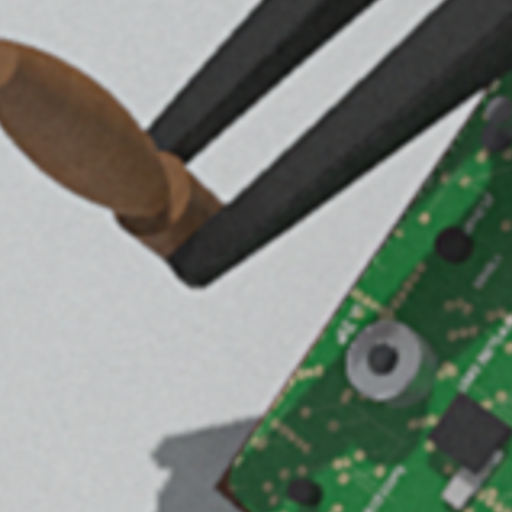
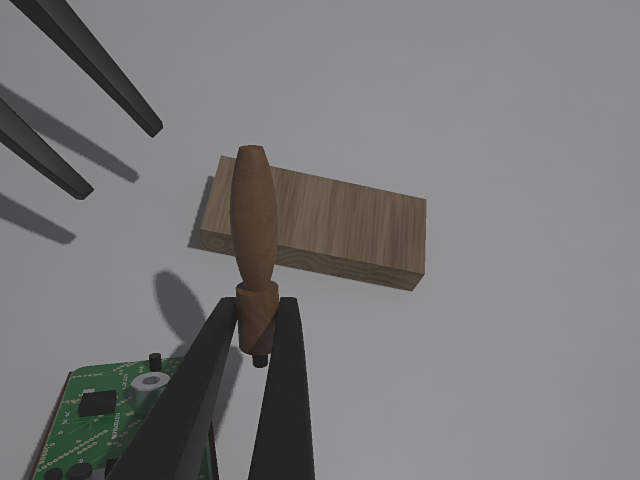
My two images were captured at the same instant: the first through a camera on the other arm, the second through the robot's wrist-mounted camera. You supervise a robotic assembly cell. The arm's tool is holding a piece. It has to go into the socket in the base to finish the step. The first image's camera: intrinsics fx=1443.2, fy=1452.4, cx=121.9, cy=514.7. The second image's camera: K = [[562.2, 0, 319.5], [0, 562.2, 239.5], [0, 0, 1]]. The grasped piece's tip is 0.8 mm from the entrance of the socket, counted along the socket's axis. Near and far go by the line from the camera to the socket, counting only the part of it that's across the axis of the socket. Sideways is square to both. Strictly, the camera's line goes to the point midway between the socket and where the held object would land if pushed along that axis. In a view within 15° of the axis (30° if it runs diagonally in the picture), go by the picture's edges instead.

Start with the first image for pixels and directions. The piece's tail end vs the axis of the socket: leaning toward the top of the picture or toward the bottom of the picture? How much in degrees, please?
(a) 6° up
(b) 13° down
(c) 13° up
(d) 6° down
a

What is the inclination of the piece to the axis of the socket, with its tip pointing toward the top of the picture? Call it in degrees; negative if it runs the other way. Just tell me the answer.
-6

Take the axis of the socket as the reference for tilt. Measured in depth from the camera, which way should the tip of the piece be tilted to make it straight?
Toward the camera

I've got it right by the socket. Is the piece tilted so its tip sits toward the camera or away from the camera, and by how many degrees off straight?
Tip away from the camera, 3°

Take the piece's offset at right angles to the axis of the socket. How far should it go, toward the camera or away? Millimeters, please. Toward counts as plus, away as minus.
+34.5 mm

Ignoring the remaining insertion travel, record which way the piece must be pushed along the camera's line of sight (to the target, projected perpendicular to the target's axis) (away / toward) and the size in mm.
Toward, 34.5 mm
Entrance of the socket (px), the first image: (382, 359)
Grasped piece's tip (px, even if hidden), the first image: (222, 255)
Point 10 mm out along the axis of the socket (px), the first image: (356, 346)
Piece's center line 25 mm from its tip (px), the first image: (157, 201)
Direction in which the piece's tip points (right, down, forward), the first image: [0.45, 0.17, 0.87]
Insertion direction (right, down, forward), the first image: [0.54, 0.11, 0.83]
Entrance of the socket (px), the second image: (151, 380)
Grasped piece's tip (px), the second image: (260, 363)
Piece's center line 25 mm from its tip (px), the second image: (257, 295)
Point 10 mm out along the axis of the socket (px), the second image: (149, 350)
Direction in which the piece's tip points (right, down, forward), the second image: [0.00, 0.94, 0.35]
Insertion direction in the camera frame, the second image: [-0.01, 0.97, 0.24]
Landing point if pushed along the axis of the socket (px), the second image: (260, 366)
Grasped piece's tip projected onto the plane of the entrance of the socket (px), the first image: (224, 257)
